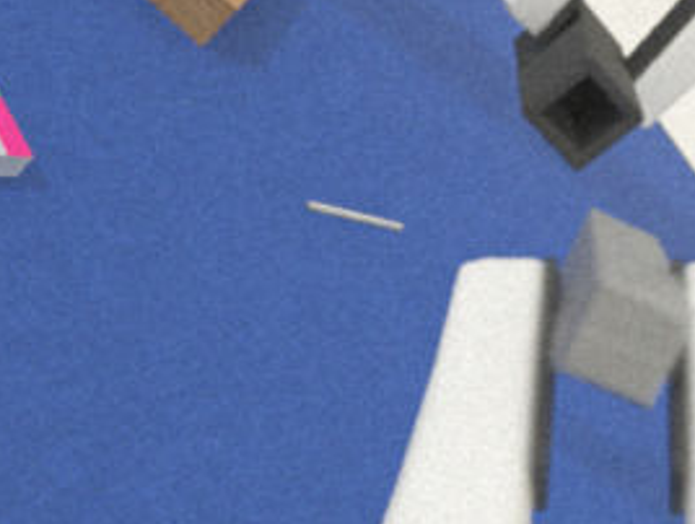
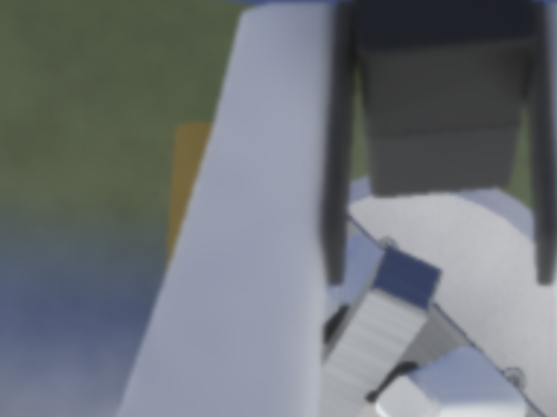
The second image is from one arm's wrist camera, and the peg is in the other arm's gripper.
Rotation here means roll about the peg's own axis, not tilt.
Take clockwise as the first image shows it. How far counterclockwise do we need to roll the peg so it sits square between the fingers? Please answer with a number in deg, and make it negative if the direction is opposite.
24

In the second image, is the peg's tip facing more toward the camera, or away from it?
toward
